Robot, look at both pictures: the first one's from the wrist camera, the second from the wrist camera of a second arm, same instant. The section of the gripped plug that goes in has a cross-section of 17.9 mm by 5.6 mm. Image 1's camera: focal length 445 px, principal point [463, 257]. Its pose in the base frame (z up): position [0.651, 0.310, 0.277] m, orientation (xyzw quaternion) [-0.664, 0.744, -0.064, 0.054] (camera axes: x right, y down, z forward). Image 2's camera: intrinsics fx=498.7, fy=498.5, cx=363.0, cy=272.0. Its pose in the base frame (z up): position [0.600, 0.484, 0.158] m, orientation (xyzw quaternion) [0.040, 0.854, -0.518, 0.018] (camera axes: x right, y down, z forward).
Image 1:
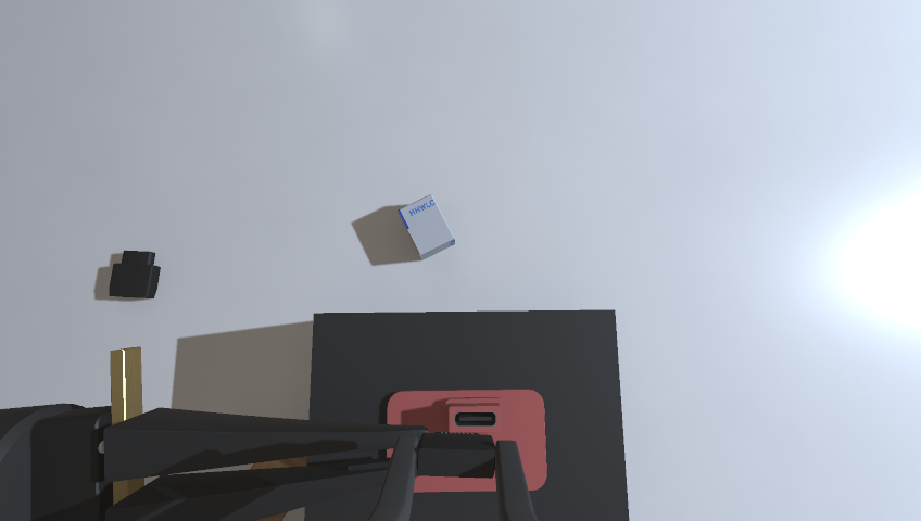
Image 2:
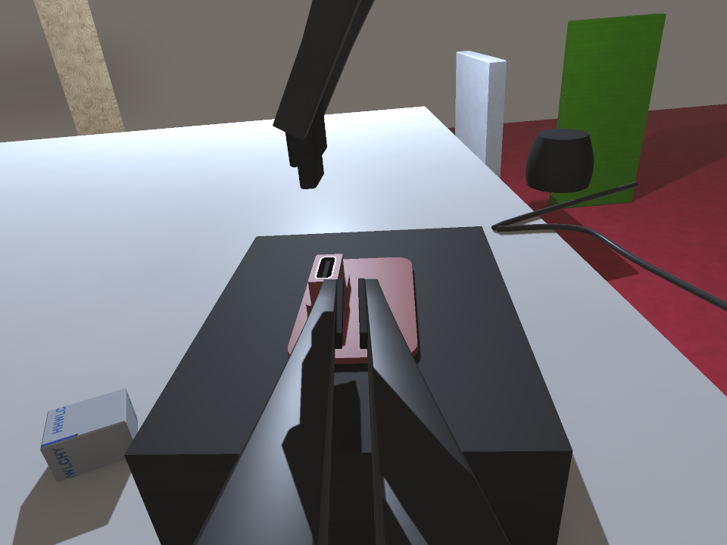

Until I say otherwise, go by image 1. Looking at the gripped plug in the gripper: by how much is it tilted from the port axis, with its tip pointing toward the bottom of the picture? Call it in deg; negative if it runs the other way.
0.0
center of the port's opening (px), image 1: [475, 419]
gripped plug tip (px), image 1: [456, 440]
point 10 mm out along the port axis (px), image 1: [476, 423]
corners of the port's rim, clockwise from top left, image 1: [455, 412], [495, 412], [495, 425], [455, 426]
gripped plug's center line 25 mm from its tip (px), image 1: [456, 460]
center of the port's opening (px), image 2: [326, 267]
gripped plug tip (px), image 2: [312, 181]
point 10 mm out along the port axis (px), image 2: [323, 244]
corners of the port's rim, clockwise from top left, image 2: [321, 257], [335, 256], [330, 277], [315, 278]
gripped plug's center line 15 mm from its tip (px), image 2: [307, 137]
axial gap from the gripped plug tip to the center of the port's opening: 37.6 mm
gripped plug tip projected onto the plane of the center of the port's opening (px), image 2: [324, 276]
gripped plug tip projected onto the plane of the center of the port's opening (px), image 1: [457, 420]
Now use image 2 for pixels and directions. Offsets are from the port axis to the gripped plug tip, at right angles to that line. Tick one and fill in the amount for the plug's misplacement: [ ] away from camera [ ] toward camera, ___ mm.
Toward camera, 7.9 mm
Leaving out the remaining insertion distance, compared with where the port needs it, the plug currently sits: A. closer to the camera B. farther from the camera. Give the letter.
A
